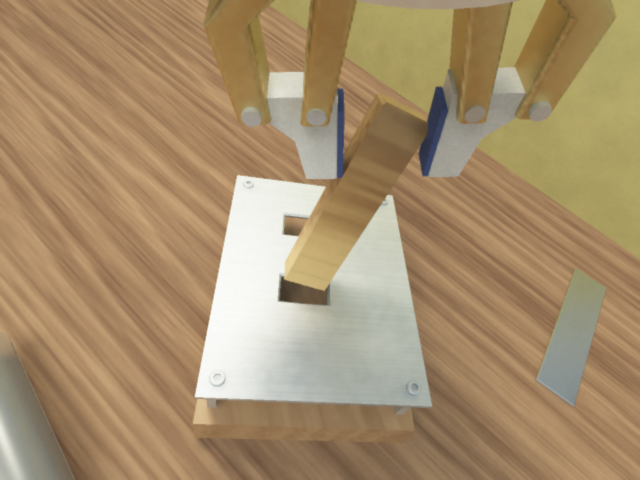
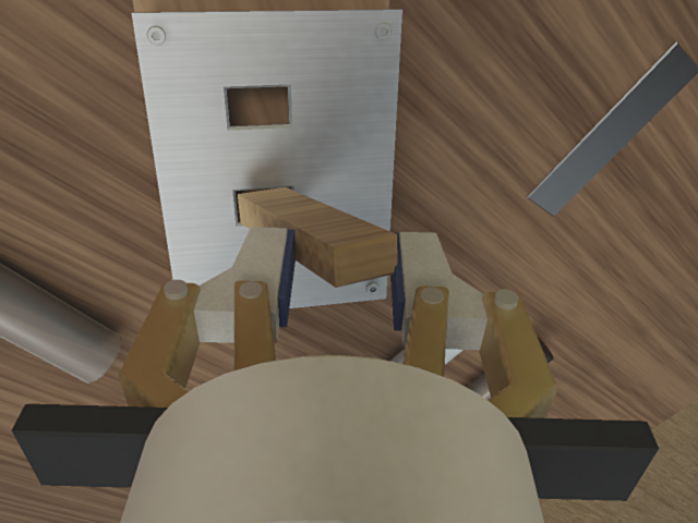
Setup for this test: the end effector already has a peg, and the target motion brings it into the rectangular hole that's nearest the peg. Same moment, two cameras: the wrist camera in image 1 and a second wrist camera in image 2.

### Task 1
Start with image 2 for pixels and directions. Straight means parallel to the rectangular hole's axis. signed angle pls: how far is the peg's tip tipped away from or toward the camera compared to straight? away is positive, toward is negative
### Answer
+11°

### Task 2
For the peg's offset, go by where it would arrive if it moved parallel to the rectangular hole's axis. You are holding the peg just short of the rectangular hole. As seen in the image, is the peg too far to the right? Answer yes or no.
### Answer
No

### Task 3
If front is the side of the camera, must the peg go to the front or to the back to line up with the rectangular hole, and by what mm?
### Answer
To the back, 2.4 mm.

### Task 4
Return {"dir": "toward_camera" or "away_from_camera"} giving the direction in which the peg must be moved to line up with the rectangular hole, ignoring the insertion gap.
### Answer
{"dir": "away_from_camera"}

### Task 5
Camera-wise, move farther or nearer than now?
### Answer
Farther

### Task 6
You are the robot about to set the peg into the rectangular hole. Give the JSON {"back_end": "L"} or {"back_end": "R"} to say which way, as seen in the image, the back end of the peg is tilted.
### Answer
{"back_end": "R"}

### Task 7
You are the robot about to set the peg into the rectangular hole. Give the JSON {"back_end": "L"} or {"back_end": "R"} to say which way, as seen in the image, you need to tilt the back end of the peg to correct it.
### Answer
{"back_end": "L"}

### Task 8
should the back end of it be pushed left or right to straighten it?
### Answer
left
